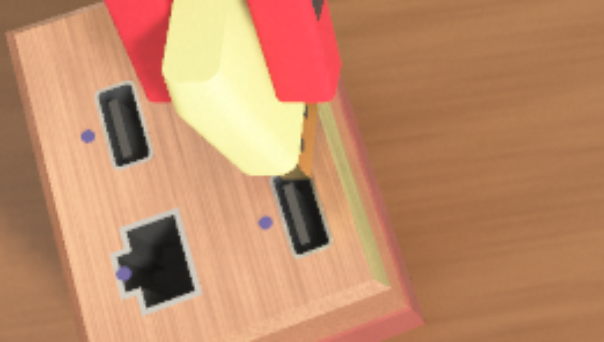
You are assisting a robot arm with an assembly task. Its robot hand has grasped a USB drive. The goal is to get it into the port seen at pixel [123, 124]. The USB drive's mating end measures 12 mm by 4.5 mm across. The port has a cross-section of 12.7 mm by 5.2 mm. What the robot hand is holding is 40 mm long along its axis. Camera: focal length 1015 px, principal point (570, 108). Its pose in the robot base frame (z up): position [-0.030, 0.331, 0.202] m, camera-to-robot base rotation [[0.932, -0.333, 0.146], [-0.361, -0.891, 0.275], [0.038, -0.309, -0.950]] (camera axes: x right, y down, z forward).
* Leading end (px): (300, 141)
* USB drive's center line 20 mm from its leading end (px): (255, 90)
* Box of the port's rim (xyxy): [97, 82, 150, 168]
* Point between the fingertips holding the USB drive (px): (246, 82)
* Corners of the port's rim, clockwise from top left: (97, 93), (130, 82), (150, 156), (116, 168)
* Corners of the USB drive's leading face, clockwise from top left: (290, 105), (318, 104), (311, 179), (281, 179)
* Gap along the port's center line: 2.4 mm
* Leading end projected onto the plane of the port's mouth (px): (303, 146)
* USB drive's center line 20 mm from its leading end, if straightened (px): (268, 99)

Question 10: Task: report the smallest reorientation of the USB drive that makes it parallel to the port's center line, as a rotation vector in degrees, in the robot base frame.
[5, 3, 0]

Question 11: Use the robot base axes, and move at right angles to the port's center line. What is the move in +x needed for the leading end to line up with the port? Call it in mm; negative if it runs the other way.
-24.7

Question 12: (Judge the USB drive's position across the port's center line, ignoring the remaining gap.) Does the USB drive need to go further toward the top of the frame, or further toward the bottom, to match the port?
Further toward the top

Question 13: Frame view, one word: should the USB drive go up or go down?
up

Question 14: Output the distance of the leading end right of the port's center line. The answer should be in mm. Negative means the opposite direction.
27.7

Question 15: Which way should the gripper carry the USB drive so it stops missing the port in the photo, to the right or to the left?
It should carry it to the left.

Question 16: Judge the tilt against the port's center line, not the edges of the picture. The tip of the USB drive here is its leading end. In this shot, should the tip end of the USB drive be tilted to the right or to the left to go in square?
It should be tilted to the left.

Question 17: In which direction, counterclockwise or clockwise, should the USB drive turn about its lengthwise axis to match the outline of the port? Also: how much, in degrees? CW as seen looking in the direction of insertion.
21° counterclockwise

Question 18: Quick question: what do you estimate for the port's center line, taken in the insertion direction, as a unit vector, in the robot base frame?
[0.00, 0.00, -1.00]

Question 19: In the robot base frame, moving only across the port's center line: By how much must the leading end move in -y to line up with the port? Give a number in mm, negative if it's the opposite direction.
-12.9

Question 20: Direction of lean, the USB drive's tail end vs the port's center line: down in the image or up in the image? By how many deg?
4° up

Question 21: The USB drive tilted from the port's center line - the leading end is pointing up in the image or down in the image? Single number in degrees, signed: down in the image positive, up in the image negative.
4
